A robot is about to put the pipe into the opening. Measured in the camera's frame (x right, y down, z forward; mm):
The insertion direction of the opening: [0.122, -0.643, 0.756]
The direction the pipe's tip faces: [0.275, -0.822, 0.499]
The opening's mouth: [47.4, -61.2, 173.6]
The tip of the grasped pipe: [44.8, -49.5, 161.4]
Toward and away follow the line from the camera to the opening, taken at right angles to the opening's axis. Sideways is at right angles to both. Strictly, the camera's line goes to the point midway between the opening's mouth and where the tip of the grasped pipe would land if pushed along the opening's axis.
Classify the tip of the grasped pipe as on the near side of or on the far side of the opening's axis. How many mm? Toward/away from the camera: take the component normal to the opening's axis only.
1 mm to the far side
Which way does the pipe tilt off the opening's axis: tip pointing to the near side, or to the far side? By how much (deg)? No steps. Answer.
13° to the near side
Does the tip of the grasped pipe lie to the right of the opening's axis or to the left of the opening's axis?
left
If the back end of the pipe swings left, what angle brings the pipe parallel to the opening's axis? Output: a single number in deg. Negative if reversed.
-15
